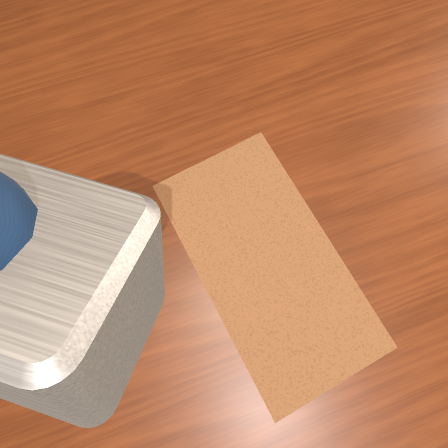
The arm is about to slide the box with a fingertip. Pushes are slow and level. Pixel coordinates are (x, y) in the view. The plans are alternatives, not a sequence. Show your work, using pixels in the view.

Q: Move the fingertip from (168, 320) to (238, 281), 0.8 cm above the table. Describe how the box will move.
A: Center of mass: (263, 265)
Looking along the push, its line passes 0.1 cm right of the center of mass.
That leaves almost no lever to turn it.
Answer: It slides along with almost no turn.

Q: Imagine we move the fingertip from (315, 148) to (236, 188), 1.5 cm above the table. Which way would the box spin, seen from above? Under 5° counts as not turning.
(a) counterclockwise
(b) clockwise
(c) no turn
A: Center of mass: (263, 265)
Looking along the push, its line passes 5.0 cm right of the center of mass.
Pushing on the right turns it counterclockwise.
Answer: a

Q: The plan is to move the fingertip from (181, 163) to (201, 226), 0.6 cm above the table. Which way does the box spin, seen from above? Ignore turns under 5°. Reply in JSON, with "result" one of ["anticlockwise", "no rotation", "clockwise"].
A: Center of mass: (263, 265)
Looking along the push, its line passes 2.7 cm right of the center of mass.
Pushing on the right turns it counterclockwise.
Answer: {"result": "anticlockwise"}

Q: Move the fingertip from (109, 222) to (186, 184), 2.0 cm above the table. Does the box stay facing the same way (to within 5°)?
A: Center of mass: (263, 265)
Looking along the push, its line passes 6.6 cm left of the center of mass.
Pushing on the left turns it clockwise.
Answer: No.

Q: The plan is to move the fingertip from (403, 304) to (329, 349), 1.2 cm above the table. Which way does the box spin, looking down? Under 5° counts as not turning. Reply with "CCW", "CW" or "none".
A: Center of mass: (263, 265)
Looking along the push, its line passes 5.8 cm left of the center of mass.
Pushing on the left turns it clockwise.
Answer: CW

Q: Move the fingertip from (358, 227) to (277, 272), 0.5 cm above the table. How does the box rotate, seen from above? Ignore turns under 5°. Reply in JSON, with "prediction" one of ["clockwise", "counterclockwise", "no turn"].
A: Center of mass: (263, 265)
Looking along the push, its line passes 0.7 cm left of the center of mass.
Pushing on the left turns it clockwise.
Answer: {"prediction": "clockwise"}

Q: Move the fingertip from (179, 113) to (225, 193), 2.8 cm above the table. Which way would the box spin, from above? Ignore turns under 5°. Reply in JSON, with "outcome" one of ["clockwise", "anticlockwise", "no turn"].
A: Center of mass: (263, 265)
The line of the push goes through the center of mass.
That leaves almost no lever to turn it.
Answer: {"outcome": "no turn"}

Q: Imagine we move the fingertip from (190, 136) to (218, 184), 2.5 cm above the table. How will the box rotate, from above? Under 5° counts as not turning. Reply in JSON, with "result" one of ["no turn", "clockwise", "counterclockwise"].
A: Center of mass: (263, 265)
The line of the push goes through the center of mass.
That leaves almost no lever to turn it.
Answer: {"result": "no turn"}
